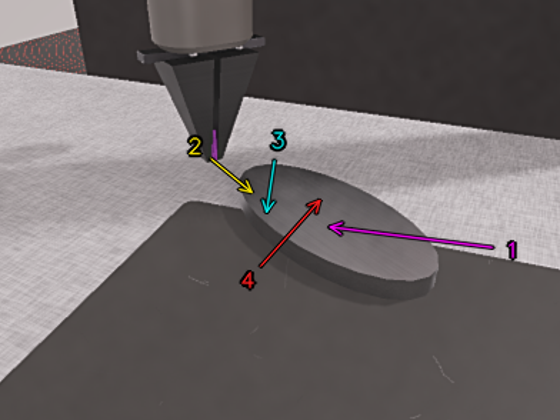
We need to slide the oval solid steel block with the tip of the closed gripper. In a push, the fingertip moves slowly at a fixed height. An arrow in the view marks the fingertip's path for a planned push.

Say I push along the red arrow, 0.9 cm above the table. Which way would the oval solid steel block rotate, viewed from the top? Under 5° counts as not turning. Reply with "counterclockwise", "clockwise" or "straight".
clockwise
